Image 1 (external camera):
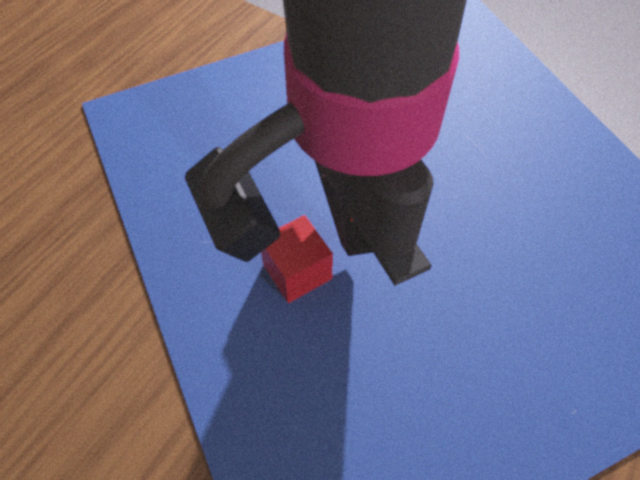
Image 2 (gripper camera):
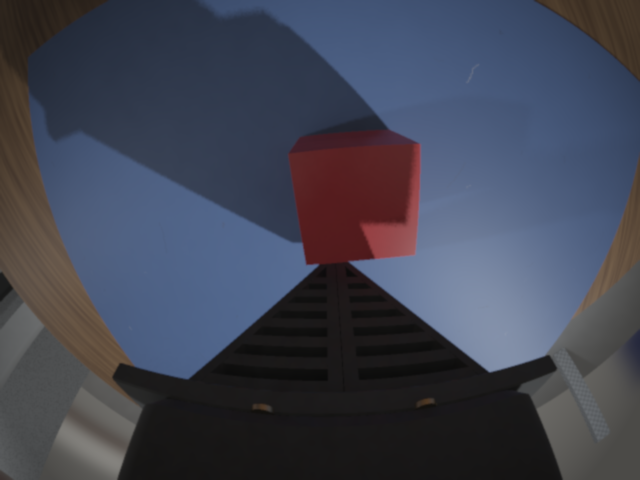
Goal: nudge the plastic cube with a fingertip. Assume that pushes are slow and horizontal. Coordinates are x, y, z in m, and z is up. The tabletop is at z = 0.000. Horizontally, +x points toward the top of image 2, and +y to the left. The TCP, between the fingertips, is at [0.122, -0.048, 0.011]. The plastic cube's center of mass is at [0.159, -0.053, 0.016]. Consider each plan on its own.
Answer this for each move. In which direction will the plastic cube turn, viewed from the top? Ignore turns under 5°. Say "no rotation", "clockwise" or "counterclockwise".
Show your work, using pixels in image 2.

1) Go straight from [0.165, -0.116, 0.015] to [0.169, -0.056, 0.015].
Center of mass: [353, 188]
Path: [512, 183] to [363, 156]
Looking along the push, its line passes 0.011 m right of the center of mass.
Pushing on the right turns it counterclockwise.
Answer: counterclockwise

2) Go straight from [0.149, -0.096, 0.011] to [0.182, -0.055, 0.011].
Center of mass: [353, 188]
Path: [459, 213] to [362, 115]
Looking along the push, its line passes 0.020 m right of the center of mass.
Pushing on the right turns it counterclockwise.
Answer: counterclockwise
